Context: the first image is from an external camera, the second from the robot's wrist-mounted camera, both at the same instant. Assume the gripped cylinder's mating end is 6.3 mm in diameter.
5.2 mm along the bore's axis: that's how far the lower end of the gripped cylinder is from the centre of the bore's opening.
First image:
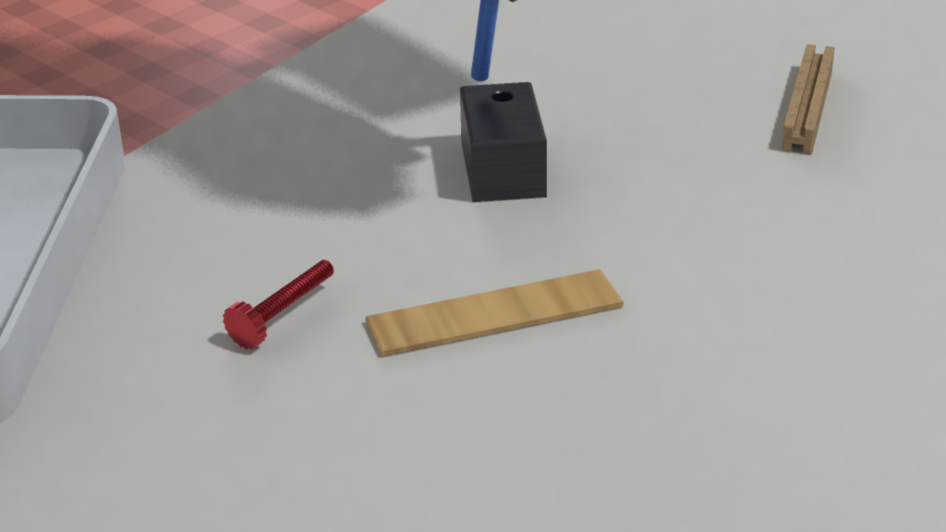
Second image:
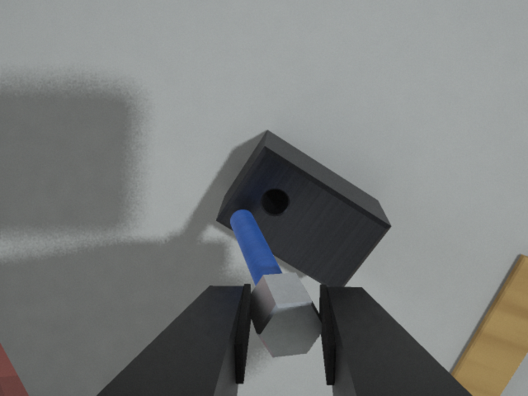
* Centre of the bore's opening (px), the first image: (502, 96)
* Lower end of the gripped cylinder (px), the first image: (479, 76)
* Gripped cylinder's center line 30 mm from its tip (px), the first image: (488, 9)
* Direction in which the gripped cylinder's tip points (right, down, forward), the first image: [-0.10, 0.67, 0.73]
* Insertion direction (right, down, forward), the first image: [0.02, 0.83, 0.55]
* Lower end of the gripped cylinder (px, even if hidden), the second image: (241, 219)
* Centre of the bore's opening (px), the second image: (275, 202)
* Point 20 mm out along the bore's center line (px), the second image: (273, 230)
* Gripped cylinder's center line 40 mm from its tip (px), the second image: (279, 301)
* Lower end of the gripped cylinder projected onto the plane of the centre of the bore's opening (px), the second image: (243, 212)
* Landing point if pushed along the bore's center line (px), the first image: (479, 90)

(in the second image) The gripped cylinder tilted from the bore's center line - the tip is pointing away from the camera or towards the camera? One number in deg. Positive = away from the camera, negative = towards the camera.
-1

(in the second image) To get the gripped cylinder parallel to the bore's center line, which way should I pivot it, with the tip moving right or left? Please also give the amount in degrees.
Right, 16 deg

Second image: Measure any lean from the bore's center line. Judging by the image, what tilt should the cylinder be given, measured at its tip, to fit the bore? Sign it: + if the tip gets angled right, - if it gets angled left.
16°

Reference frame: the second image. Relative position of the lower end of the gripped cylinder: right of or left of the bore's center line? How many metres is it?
Left, 0.0083 m

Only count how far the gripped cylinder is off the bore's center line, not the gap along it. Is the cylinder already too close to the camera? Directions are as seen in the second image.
No

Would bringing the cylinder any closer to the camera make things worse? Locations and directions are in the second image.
No

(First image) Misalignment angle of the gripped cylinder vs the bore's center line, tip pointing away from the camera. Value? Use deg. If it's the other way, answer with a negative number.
14

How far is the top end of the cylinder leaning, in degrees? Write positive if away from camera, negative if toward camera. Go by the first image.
-14°

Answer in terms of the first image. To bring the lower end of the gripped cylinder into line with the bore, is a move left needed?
No

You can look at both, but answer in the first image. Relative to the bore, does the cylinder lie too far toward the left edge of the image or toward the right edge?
It lies too far toward the left edge.
